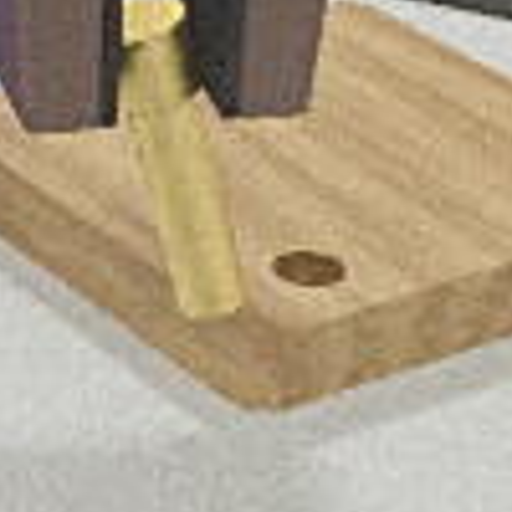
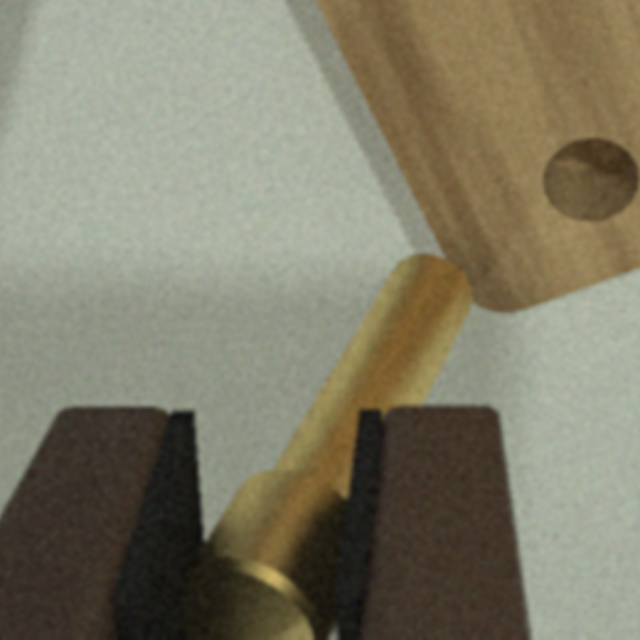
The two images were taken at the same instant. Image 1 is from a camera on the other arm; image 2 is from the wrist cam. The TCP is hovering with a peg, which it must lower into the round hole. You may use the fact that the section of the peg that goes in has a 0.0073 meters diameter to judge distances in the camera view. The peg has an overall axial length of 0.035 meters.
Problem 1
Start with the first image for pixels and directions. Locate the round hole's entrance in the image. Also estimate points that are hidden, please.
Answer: [308, 269]

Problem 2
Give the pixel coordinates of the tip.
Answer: [213, 300]

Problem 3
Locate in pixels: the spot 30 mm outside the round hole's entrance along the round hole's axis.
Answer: [337, 18]

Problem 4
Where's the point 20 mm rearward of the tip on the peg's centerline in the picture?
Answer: [172, 144]

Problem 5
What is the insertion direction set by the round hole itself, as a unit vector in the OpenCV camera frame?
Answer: [0.03, 0.87, 0.50]

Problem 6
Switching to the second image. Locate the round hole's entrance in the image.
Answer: [591, 180]

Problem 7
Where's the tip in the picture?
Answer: [432, 288]

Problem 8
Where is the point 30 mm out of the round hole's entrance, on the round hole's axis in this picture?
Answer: [629, 433]

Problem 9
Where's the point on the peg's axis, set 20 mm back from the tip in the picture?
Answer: [341, 454]

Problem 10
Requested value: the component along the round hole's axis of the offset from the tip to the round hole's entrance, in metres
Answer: 0.002

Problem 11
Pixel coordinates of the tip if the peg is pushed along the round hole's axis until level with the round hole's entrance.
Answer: [432, 274]

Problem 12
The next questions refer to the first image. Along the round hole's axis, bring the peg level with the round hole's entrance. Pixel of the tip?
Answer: [212, 317]

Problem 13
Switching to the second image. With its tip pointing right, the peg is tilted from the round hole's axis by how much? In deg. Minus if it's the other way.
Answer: 17

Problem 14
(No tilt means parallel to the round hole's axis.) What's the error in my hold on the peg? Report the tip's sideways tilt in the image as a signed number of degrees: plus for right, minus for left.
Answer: 17°

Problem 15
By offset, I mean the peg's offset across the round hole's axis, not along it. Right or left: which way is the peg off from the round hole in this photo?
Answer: It's off to the left.

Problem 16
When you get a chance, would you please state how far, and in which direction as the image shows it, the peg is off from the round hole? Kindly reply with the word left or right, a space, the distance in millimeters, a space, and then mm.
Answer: left 14 mm

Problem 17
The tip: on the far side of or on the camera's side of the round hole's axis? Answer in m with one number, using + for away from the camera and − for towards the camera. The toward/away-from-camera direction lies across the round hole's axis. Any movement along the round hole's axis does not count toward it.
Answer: 0.008

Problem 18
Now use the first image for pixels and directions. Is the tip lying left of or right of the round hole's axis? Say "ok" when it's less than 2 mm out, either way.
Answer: Left

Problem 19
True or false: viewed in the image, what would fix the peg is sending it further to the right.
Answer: True
